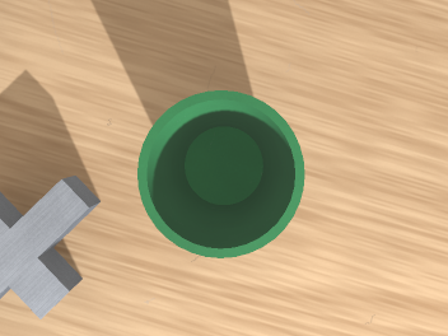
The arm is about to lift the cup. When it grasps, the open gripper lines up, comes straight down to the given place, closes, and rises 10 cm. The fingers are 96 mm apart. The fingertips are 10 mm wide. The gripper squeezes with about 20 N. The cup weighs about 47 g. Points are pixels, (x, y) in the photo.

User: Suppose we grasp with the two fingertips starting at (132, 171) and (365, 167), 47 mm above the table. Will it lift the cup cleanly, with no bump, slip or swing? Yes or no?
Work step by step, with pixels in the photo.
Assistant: Way in: clear.
The fingers overlap it by 39 mm from their tips.
Width at the pads: 59 mm
Once gripped, the pads press on it about 5° from head-on.
Weight: about 47 g
Center of mass: (222, 169), 0 mm horizontally from the middle of where it's gripped
The pads can hold that.
Answer: Yes
